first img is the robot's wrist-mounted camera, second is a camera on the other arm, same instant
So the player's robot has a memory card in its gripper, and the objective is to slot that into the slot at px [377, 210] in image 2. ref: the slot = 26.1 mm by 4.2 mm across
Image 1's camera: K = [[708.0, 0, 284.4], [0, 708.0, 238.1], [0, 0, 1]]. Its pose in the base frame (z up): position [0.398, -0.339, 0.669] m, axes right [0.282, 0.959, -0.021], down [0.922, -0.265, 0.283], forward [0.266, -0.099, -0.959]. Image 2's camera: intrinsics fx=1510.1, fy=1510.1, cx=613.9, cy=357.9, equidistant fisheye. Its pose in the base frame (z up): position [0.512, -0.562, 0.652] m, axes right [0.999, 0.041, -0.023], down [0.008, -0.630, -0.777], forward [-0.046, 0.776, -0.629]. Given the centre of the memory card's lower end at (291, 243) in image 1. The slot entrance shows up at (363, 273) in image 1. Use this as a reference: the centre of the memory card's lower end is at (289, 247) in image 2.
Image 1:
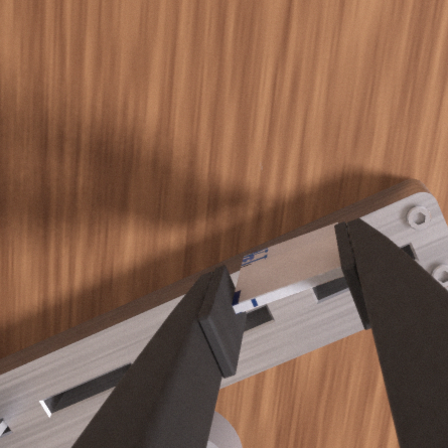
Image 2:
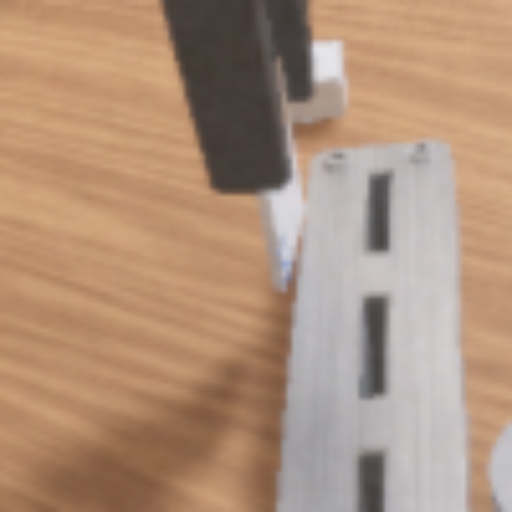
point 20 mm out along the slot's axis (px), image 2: (364, 114)
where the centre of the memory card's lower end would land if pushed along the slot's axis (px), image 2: (291, 257)
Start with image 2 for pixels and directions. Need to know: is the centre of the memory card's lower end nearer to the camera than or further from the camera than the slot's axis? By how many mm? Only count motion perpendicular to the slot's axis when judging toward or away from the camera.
nearer, 10.4 mm
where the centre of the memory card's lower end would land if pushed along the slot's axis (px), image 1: (291, 240)
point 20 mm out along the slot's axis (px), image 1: (371, 303)
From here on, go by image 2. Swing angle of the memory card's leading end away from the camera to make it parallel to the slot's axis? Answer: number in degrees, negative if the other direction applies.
0
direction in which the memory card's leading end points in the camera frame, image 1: [0.02, -0.28, 0.96]
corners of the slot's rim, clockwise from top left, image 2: (368, 173), (390, 171), (388, 250), (364, 252)
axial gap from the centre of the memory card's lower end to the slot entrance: 2.0 mm
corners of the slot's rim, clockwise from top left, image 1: (311, 287), (409, 244), (416, 259), (318, 301)
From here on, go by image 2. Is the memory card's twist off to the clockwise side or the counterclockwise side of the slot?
clockwise
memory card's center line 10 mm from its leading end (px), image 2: (281, 199)
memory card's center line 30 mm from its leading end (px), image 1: (290, 286)
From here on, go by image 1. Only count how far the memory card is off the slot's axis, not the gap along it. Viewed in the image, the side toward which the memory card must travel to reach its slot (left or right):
Right
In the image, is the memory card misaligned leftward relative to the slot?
Yes
